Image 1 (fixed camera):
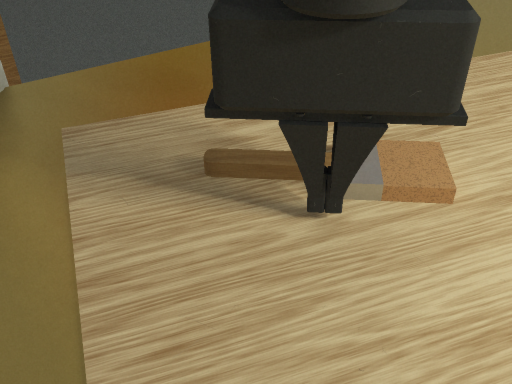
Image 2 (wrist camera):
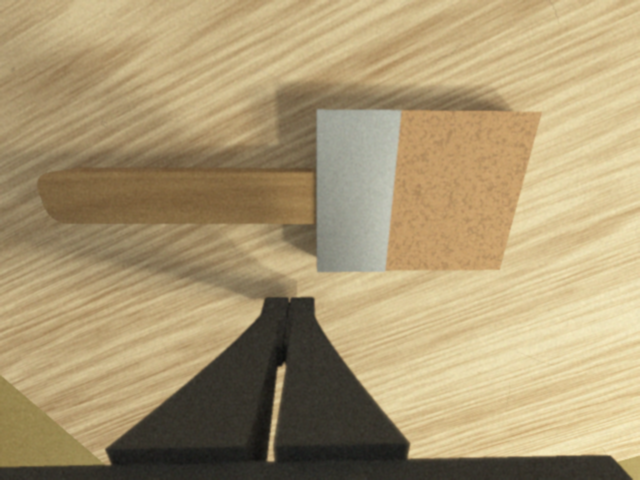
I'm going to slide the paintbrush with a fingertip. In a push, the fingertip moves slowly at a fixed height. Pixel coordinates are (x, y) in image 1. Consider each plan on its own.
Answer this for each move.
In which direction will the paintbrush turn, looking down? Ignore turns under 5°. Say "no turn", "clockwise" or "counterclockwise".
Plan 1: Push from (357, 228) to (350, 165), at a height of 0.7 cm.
no turn
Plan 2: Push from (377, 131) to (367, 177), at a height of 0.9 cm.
clockwise
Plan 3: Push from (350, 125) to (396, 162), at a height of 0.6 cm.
clockwise
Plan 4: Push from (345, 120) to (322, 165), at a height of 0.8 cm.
counterclockwise
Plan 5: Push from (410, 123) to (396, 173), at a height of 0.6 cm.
clockwise
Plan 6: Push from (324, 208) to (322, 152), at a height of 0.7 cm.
clockwise
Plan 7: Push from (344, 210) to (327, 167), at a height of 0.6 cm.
clockwise
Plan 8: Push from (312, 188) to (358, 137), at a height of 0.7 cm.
clockwise
